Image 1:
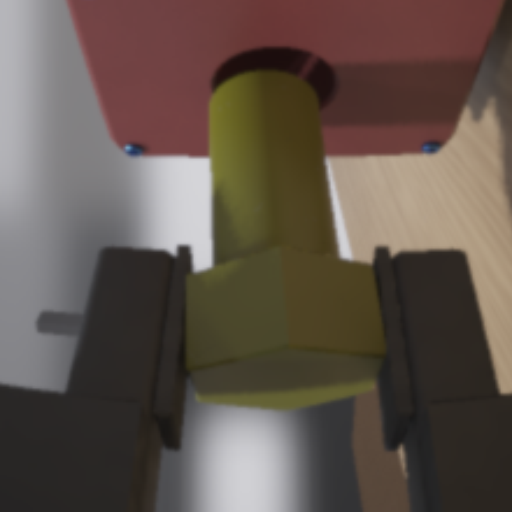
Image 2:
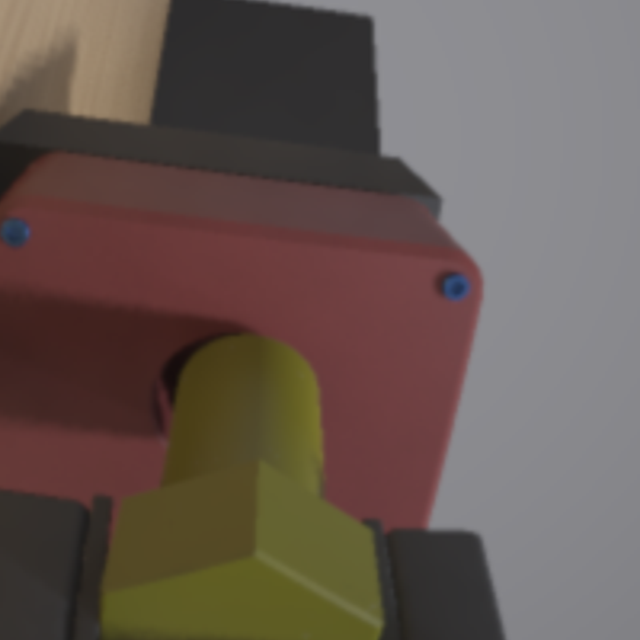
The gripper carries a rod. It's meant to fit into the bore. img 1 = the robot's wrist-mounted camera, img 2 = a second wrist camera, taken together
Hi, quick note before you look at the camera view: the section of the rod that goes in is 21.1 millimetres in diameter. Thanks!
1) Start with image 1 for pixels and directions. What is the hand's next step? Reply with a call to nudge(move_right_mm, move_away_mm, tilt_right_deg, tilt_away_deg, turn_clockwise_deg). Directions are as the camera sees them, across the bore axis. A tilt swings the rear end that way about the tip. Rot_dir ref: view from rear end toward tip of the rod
nudge(2.3, -3.4, -3, 6, 0)
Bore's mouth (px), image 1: (275, 86)
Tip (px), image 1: (263, 108)
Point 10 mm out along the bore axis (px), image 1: (276, 130)
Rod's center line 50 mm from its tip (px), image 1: (284, 352)
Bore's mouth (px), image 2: (229, 407)
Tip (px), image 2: (248, 396)
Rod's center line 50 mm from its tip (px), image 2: (233, 630)
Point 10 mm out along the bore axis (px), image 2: (231, 436)
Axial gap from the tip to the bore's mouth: 2.7 mm
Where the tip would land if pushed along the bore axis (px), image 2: (247, 389)
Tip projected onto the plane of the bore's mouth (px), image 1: (263, 96)
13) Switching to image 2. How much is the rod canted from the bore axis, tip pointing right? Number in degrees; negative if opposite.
5
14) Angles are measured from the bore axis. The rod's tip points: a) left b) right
b
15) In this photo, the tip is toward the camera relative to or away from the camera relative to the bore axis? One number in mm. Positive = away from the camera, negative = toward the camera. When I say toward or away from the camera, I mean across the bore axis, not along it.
-2.8
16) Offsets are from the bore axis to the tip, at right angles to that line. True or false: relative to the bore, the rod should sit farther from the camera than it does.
True
